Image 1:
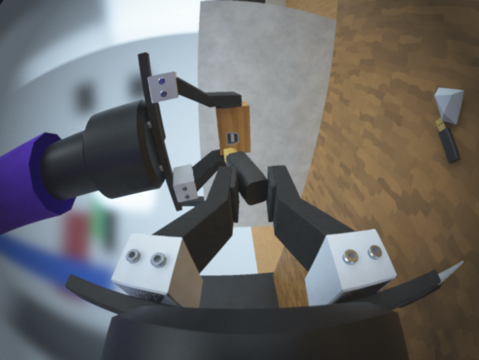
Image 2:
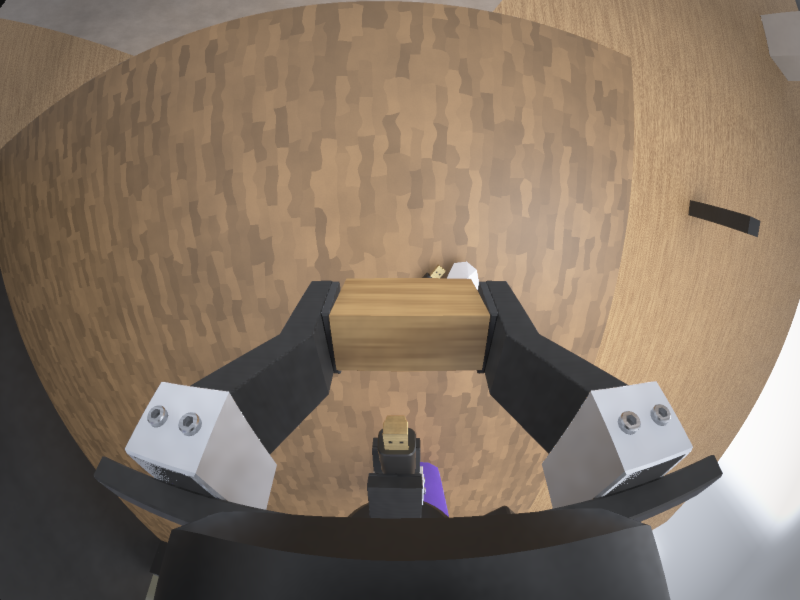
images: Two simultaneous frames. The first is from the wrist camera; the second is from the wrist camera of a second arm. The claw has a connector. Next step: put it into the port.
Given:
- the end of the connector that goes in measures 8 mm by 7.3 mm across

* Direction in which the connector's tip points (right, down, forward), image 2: [-0.01, -0.78, -0.63]
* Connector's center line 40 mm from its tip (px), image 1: x=256, y=191
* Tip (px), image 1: x=229, y=153
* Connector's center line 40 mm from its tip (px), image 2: x=398, y=468
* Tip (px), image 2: x=395, y=424
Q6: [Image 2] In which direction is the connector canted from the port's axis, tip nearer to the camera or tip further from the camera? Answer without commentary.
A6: Nearer
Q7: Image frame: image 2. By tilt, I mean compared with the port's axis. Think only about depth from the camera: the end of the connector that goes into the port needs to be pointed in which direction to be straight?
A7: Away from the camera
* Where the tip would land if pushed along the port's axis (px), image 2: x=393, y=357
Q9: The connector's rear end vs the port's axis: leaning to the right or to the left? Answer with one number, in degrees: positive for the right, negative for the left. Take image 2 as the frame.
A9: 1
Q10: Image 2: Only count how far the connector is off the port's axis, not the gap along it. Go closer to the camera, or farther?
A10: Farther.
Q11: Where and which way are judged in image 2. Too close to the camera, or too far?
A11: Too close.
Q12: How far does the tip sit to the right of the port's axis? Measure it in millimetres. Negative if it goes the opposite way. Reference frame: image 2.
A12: 1
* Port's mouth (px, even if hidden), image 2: x=389, y=349
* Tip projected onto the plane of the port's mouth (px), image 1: x=227, y=137
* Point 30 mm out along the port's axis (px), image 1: x=236, y=157
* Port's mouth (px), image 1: x=232, y=138
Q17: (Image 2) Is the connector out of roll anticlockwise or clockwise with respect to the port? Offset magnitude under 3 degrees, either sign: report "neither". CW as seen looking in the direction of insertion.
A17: neither
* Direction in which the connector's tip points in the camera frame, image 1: [-0.36, -0.53, 0.77]
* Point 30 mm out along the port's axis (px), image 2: x=392, y=422
